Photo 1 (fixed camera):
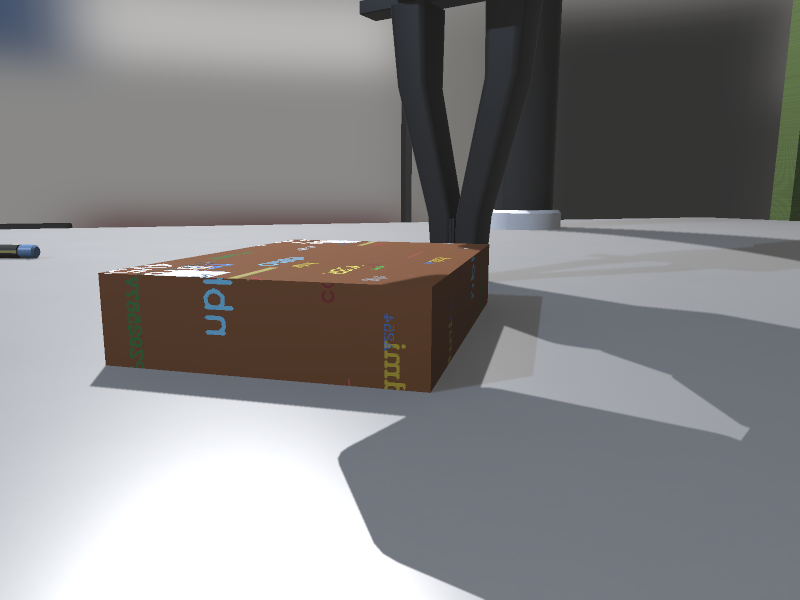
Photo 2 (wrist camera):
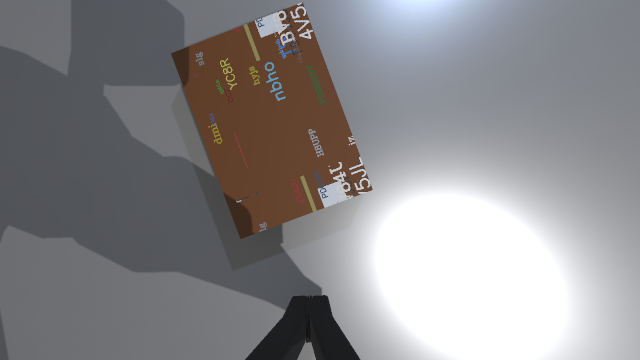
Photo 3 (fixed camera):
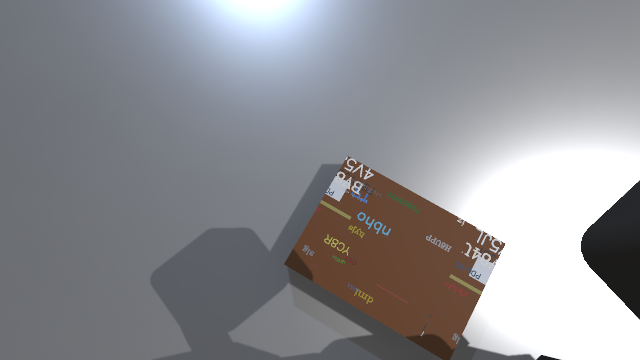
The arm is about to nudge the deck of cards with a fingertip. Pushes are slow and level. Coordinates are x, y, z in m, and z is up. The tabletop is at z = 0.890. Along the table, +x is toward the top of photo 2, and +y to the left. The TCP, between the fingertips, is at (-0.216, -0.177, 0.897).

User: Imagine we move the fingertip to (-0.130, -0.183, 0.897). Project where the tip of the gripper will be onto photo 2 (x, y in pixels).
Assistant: (321, 149)

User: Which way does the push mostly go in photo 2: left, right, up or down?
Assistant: up

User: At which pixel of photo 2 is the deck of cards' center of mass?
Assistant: (275, 125)

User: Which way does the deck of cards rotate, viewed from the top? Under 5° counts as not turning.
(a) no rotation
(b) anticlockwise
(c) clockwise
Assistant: b

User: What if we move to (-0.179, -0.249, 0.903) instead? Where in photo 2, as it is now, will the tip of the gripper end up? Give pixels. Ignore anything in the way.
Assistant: (450, 243)

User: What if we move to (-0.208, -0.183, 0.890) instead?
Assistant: (320, 288)

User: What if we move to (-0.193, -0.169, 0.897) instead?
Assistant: (295, 266)
